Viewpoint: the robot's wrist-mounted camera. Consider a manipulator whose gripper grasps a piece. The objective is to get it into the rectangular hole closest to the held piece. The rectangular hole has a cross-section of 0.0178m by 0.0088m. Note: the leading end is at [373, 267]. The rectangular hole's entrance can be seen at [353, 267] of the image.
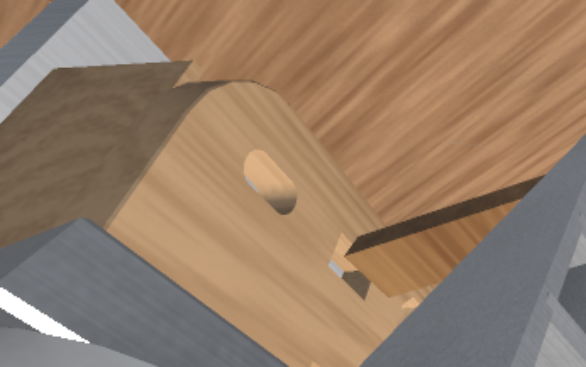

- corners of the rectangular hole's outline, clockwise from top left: [341, 232], [375, 269], [364, 300], [328, 265]
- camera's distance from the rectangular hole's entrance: 17.7 cm
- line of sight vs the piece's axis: 45 degrees
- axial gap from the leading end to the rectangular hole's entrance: 4.8 mm
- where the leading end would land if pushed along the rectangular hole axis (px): [353, 268]
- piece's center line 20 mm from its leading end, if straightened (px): [456, 261]

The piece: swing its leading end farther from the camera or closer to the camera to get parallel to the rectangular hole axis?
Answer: closer

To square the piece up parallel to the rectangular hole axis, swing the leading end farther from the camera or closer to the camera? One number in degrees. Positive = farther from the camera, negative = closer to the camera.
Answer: -18

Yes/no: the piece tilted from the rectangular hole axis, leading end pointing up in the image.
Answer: no

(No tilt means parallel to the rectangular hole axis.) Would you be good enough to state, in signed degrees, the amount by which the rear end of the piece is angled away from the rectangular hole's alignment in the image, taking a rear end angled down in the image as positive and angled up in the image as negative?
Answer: -11°

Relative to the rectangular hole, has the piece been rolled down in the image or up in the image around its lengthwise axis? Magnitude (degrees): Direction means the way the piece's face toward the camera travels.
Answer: 15 degrees up

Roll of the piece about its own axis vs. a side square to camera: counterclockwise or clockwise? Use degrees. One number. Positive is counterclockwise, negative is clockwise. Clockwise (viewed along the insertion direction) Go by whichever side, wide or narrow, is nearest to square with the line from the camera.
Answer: 35
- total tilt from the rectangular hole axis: 21 degrees
